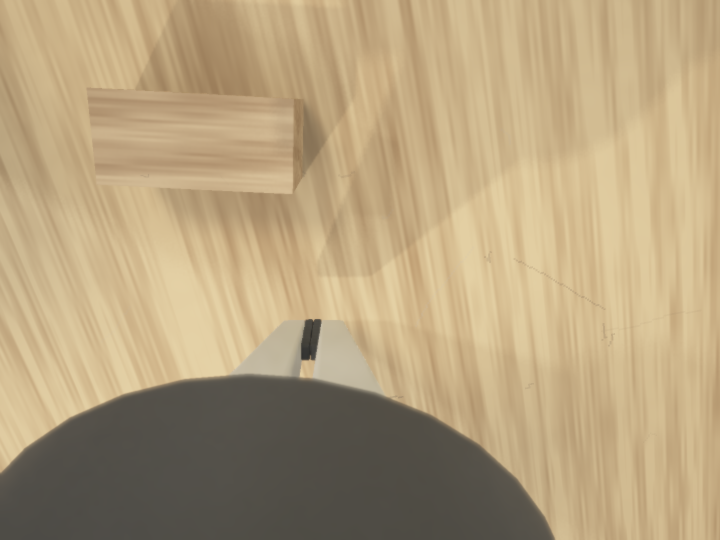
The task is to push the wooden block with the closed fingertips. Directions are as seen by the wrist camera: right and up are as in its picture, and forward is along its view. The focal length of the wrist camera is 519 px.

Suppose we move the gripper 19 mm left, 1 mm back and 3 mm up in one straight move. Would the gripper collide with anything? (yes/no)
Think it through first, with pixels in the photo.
Path of the gripper's tip: [313, 325] to [247, 316]
Height above the table: 15 mm to 15 mm
Nothing is in the way.
Answer: no

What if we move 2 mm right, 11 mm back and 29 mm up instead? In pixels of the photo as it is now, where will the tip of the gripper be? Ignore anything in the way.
[318, 221]

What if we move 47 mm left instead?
[152, 325]
